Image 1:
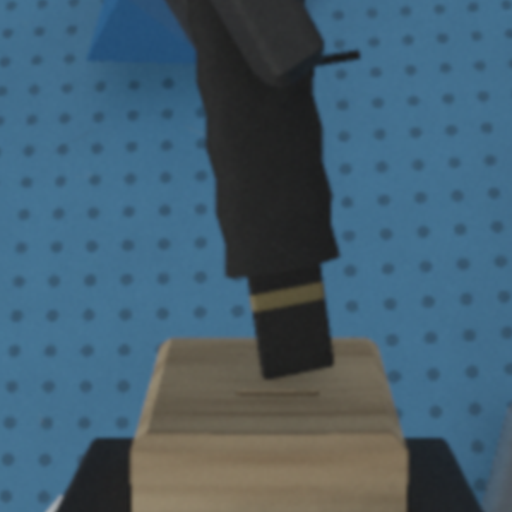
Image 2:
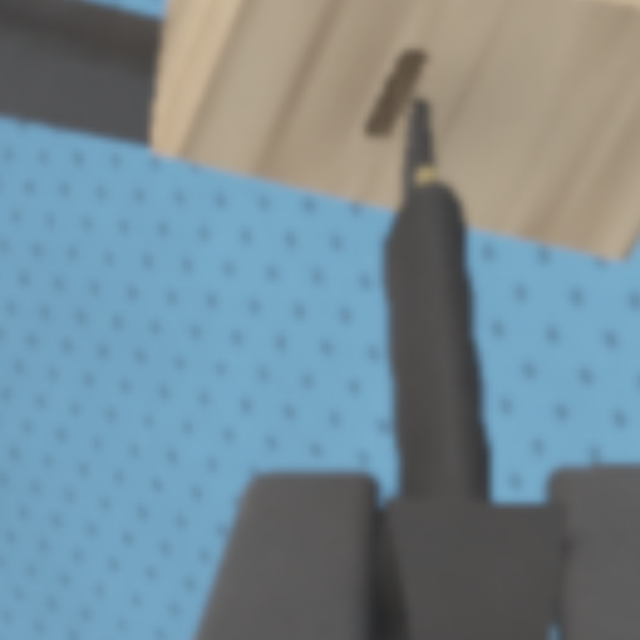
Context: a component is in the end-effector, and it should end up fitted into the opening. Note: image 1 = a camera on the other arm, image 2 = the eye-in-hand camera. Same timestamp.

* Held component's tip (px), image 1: (298, 372)
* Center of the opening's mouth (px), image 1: (277, 392)
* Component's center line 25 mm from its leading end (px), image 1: (258, 89)
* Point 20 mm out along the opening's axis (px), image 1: (277, 164)
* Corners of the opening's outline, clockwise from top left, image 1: (236, 389), (318, 389), (319, 395), (235, 396)
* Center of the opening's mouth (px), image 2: (396, 95)
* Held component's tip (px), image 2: (414, 142)
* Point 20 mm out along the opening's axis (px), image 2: (396, 377)
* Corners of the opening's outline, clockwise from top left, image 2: (403, 47), (432, 54), (390, 141), (362, 134)
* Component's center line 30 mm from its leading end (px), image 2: (449, 537)
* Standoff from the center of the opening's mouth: 1.3 mm
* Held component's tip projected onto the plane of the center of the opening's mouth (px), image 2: (414, 124)
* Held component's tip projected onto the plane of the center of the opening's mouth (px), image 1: (298, 386)

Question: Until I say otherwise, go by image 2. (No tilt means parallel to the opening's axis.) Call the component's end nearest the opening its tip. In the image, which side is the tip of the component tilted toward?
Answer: Left

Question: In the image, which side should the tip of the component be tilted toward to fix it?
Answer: Right

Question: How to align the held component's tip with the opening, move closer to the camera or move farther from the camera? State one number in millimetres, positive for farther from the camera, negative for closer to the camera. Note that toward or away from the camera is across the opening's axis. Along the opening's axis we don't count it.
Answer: -2.3

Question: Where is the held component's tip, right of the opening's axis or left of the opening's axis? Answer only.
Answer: Right

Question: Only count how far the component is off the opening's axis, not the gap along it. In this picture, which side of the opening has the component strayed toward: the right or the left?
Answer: It has strayed toward the right.

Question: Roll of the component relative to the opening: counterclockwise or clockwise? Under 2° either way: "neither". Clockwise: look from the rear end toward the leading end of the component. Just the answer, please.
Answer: Counterclockwise

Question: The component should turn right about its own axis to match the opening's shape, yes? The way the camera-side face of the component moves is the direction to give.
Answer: Yes

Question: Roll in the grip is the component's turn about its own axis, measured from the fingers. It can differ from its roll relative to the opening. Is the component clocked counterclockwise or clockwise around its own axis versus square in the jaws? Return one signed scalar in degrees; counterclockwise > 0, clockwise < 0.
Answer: -8

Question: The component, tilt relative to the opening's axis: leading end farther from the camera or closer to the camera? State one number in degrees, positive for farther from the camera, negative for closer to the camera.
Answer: +8

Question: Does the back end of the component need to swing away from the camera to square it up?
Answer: Yes

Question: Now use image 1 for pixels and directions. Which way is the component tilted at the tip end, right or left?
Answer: Right
